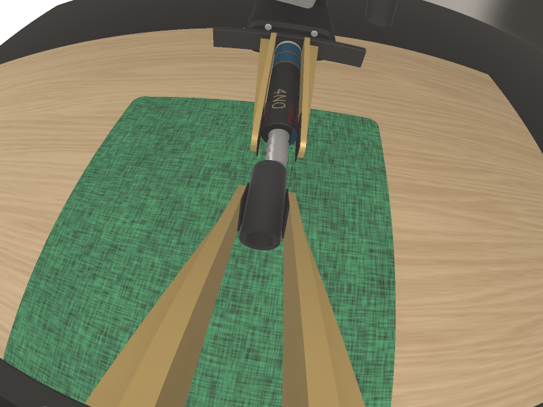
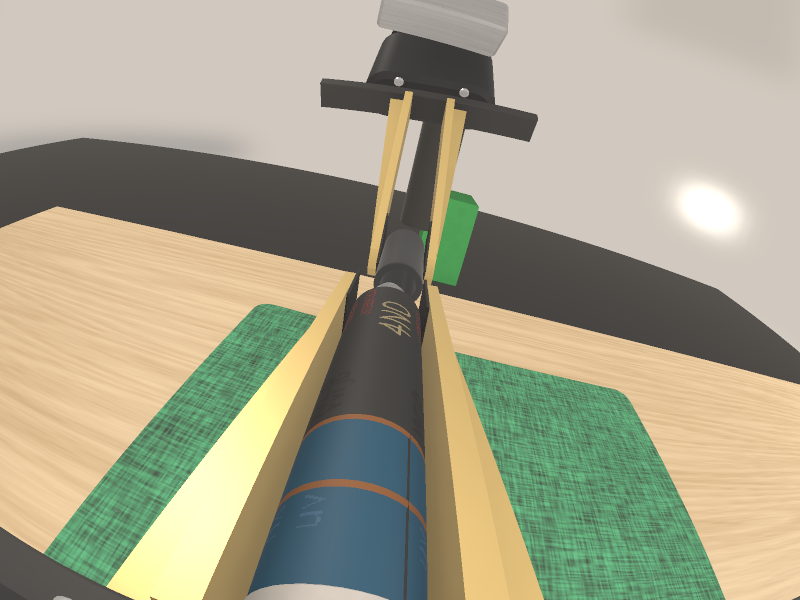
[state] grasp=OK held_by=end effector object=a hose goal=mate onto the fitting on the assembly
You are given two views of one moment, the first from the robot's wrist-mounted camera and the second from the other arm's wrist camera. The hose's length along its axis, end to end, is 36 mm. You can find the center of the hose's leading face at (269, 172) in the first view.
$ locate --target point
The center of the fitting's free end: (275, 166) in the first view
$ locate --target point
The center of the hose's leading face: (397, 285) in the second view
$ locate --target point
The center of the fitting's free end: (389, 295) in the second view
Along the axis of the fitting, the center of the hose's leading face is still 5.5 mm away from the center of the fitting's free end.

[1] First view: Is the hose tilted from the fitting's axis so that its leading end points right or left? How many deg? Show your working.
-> Leading end at (269, 172)
30 mm back along its center line: (261, 226)
If it were straight, that would be at (262, 231)
The difference has a component of 1.1 px left
At about 2.49 px/mm, that's 1.1 / 2.49 = 0.4 mm
Its back end leans asin(0.4 / 30) = 1° that way, so its leading end points right
=> Right, 1 deg

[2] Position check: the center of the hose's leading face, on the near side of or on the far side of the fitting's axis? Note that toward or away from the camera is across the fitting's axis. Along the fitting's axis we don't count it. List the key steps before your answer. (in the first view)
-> The first view: leading end at (269, 172), fitting at (275, 166)
The second view: leading end at (397, 285), fitting at (389, 295)
Let g be the gap along the axis, d the offset away from the first view's camera, and s the offset to the right in the first view
s ≈ -2.3 mm
In the first view it looks 3.1 mm out along the axis: 0.8 g + 0.61 d + 0.01 s = 3.1
In the second view it looks 3.7 mm out along the axis: 0.33 g - 0.94 d + 0.02 s = 3.7
Solving: g = 5.5 mm, d = -2.1 mm
=> Near side

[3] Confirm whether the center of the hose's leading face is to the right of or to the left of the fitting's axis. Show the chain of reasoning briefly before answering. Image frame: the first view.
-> Leading end at (269, 172), fitting at (275, 166)
Gap along the axis ≈ 5.5 mm
Pushed straight on, it lands at (271, 162)
Its miss has a component of 4.8 px left
Scale that way ≈ 2.11 px/mm
Offset = 4.8 / 2.11 = 2.3 mm
=> Left

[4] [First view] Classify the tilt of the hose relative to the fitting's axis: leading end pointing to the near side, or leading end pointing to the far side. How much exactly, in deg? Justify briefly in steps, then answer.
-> If it were straight, the hose would be seen about 54° from end-on
It's seen about 46° from end-on
Its back end leans 54 - 46 = 8° to the near side, so its leading end points to the far side
=> Far side, 8 deg

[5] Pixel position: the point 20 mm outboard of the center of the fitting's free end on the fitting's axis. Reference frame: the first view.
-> (271, 202)

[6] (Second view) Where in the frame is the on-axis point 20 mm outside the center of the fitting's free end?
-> (391, 277)

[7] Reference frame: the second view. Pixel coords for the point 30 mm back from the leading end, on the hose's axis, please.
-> (403, 253)

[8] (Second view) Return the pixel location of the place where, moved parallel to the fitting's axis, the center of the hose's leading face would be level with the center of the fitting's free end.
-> (397, 290)

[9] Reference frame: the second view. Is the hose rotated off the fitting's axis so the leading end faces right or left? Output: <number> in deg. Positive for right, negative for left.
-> -1

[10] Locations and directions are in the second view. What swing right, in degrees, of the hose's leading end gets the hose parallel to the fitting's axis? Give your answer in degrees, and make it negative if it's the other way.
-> 1
